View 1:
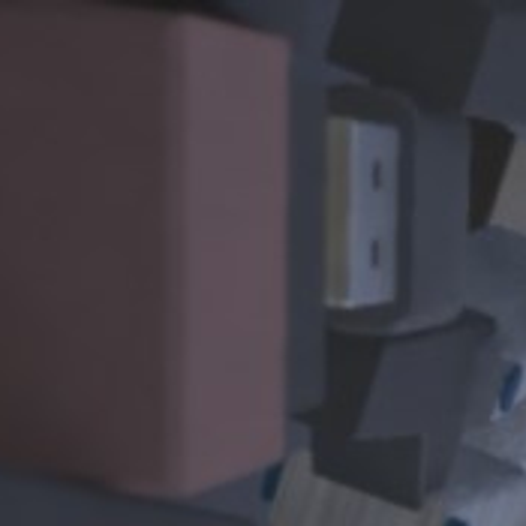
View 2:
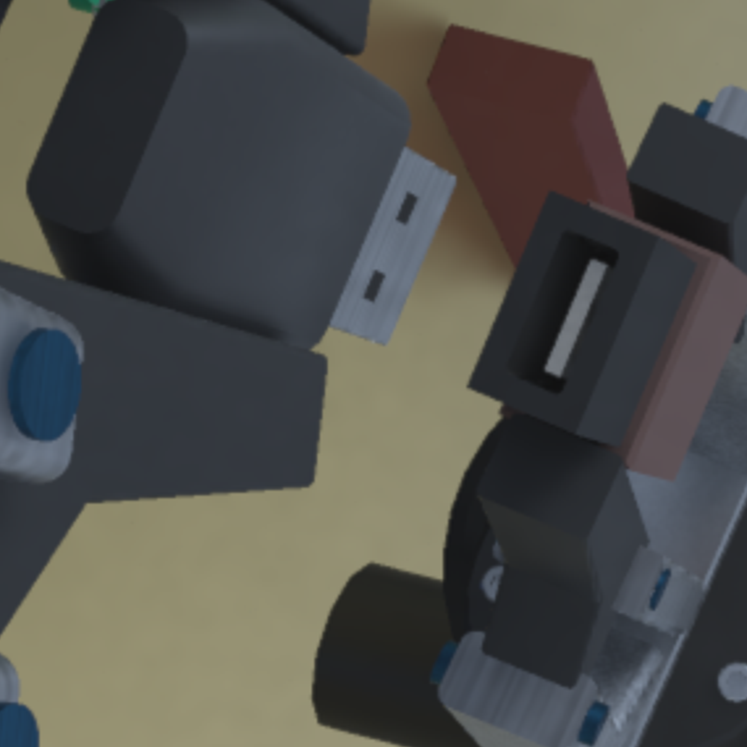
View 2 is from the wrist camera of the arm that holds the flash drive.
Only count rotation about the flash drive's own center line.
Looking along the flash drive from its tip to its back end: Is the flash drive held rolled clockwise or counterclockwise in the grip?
counterclockwise
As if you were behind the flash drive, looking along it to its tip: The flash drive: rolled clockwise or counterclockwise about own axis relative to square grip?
clockwise
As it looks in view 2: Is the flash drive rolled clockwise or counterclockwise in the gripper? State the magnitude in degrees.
16 degrees clockwise
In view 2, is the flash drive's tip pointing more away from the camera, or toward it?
away
